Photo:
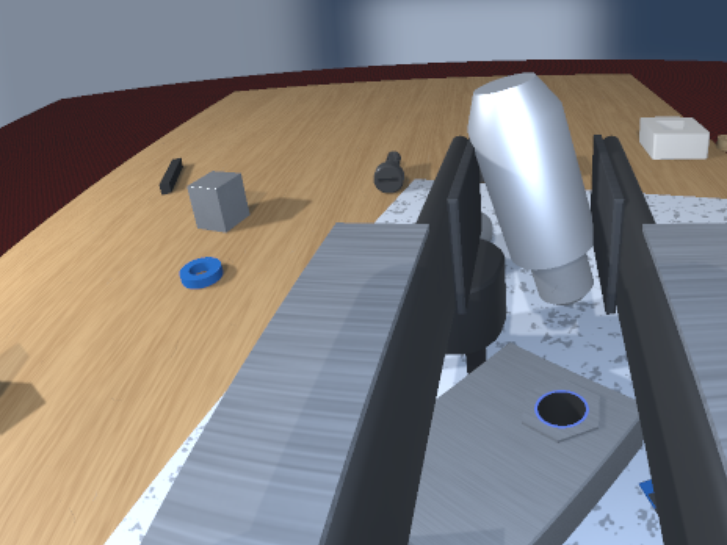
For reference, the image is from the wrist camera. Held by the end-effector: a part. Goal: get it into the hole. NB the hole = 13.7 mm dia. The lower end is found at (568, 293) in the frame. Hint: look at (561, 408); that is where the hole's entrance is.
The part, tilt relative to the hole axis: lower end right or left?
Right
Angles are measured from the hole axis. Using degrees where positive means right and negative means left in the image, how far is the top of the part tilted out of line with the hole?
-15.6°
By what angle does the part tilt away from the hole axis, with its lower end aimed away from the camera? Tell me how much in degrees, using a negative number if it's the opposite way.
1.2
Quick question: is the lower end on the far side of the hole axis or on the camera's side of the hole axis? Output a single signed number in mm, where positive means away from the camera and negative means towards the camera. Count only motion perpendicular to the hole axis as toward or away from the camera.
-2
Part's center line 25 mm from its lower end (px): (540, 201)
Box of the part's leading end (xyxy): [549, 282, 587, 305]
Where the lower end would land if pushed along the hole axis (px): (563, 413)
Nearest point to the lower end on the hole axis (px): (566, 288)
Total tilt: 15.6°
